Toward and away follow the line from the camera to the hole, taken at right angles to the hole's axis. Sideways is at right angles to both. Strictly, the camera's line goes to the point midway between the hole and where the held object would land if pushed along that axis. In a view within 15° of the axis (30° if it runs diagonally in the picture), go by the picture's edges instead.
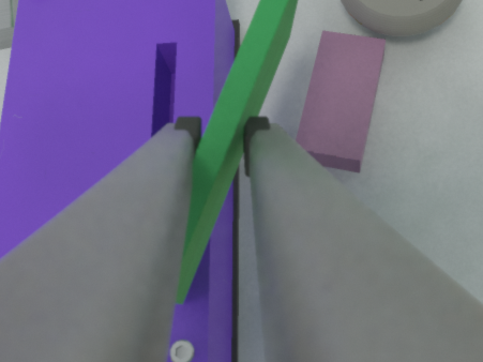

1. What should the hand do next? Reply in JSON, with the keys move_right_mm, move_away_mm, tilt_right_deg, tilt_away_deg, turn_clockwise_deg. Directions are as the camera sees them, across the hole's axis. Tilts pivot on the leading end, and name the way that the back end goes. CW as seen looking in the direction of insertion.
{"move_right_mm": -14.8, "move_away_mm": 9.2, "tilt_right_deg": -3, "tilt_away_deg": 12, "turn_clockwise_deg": -22}

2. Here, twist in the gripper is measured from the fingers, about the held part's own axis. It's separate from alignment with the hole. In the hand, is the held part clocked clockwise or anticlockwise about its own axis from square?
Clockwise
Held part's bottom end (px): (229, 161)
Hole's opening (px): (160, 166)
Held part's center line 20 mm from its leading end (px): (229, 140)
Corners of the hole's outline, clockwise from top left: (156, 43), (177, 42), (164, 311), (140, 311)
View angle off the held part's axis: 12°
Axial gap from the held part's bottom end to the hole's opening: 3 mm
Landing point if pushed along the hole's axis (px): (231, 165)
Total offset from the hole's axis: 17 mm
